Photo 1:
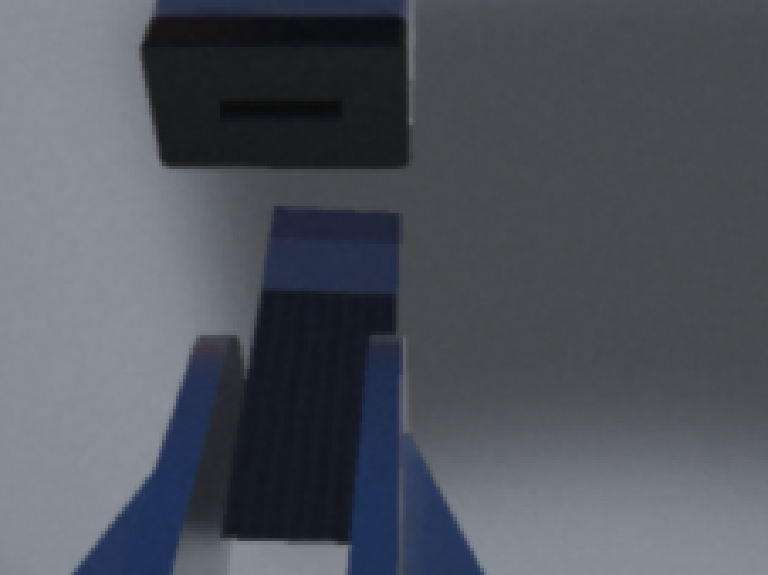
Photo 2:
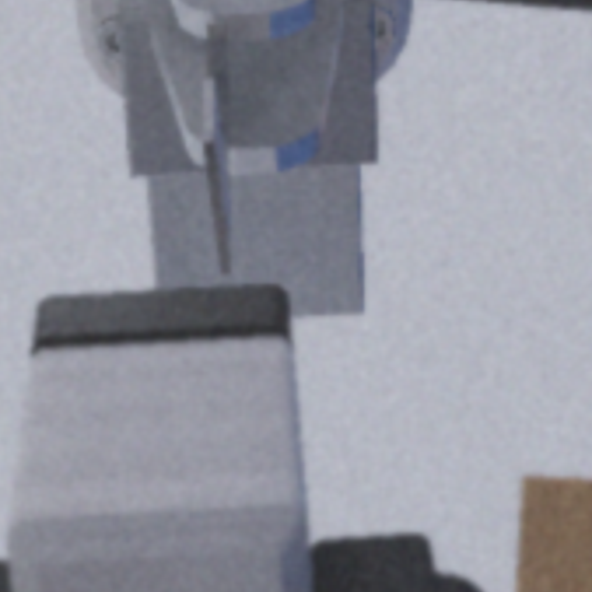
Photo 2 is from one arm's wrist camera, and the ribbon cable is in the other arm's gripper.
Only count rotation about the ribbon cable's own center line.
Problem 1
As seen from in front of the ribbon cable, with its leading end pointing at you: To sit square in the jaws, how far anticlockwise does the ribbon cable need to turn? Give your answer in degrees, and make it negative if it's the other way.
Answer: -4.0
